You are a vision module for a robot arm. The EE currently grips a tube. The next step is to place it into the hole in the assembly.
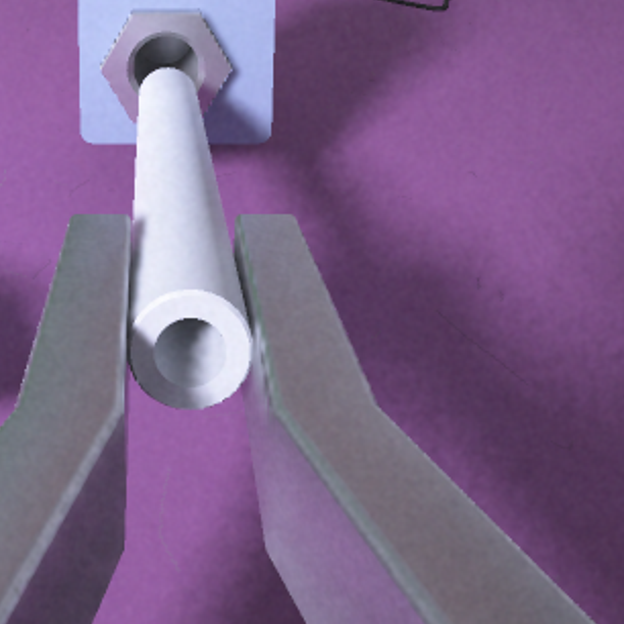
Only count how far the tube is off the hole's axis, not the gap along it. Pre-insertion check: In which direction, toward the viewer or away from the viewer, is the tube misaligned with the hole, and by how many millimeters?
Away from the viewer, 4.3 mm
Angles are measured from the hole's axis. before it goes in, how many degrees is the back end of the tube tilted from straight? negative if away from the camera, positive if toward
+5°
